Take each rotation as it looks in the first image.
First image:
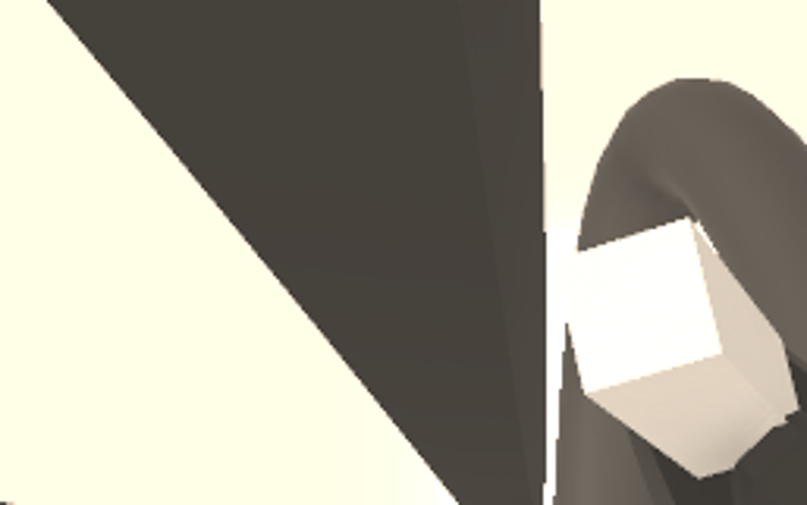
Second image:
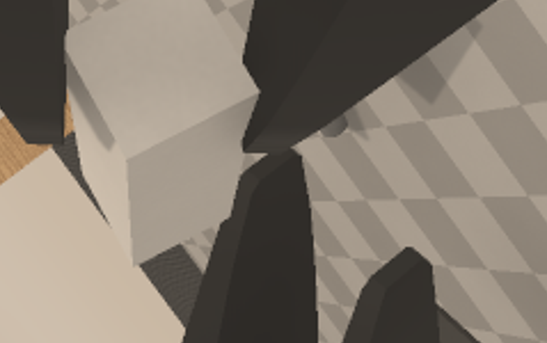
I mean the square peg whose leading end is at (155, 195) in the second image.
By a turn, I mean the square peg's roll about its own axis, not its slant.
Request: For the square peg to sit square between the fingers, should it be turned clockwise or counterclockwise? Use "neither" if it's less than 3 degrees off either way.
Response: Counterclockwise
